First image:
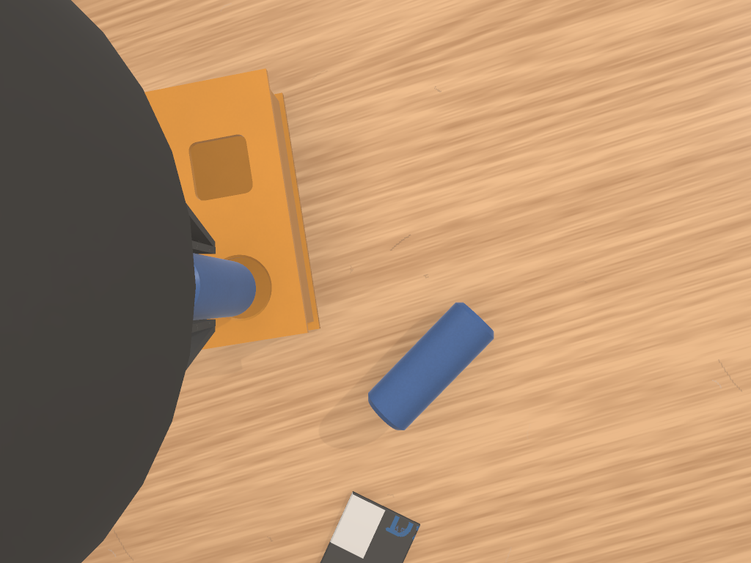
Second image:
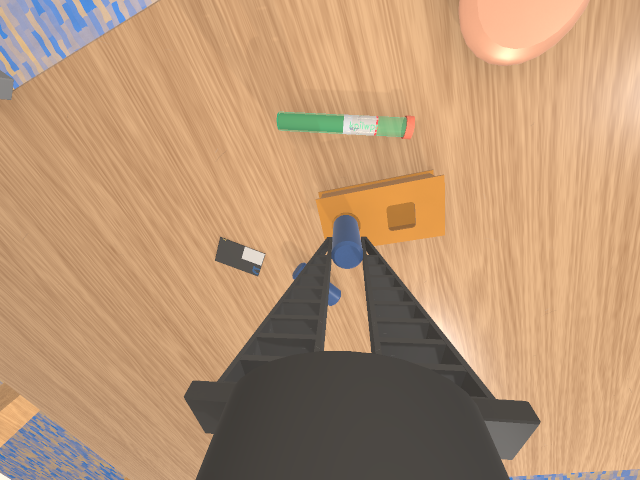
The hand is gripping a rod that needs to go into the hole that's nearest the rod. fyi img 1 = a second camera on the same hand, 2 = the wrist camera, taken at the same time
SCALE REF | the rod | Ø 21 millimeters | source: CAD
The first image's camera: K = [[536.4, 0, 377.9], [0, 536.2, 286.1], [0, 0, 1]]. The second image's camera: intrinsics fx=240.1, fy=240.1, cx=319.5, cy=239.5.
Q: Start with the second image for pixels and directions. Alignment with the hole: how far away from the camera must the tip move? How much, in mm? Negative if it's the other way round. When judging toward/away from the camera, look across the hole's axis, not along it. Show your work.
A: The second image: tip at (345, 225), hole at (346, 226)
The first image: tip at (230, 288), hole at (239, 287)
Let g be the gap along the axis, d the offset away from the second image's camera, and s the offset to the right in the second image
s ≈ -0.4 mm
In the second image it looks -0.5 mm out along the axis: 0.37 g + 0.93 d = -0.5
In the first image it looks 3.2 mm out along the axis: 0.32 g - 0.94 d + 0.06 s = 3.2
Solving: g = 3.9 mm, d = -2.1 mm
Answer: 2.1

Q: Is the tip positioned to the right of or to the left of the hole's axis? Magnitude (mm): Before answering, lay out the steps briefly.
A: Tip at (345, 225), hole at (346, 226)
Gap along the axis ≈ 3.9 mm
Pushed straight in, it lands at (345, 224)
Its miss has a component of 0.4 px to the left
Scale that way ≈ 1.15 px/mm
Offset = 0.4 / 1.15 = 0.3 mm
Answer: Left, 0.3 mm
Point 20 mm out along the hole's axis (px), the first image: (220, 287)
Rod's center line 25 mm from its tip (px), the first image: (203, 287)
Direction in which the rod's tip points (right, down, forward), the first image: [0.08, 0.02, 1.00]
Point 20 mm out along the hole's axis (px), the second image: (346, 235)
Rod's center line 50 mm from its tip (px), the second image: (347, 253)
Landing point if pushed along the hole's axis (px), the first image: (233, 289)
